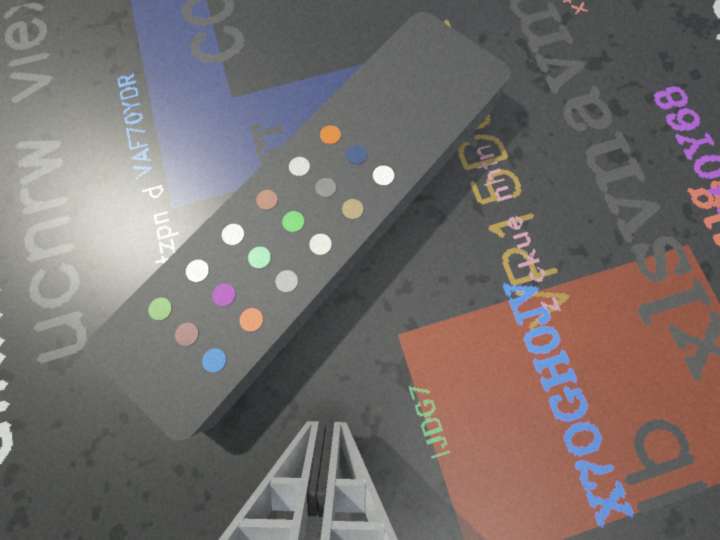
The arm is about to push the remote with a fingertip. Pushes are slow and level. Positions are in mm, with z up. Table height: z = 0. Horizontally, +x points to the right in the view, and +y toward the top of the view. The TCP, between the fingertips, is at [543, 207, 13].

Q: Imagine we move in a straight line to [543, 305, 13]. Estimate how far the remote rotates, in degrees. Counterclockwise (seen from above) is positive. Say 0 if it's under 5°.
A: 0

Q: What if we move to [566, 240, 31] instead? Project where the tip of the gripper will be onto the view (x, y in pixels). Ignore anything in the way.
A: [408, 316]

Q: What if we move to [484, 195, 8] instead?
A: [137, 473]
